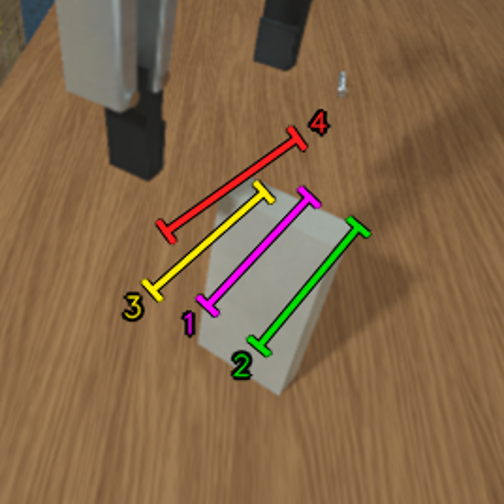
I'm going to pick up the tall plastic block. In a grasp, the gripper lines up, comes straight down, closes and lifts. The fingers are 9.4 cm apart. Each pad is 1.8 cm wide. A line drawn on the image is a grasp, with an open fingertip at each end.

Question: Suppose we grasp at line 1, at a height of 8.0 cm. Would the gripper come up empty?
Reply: No.
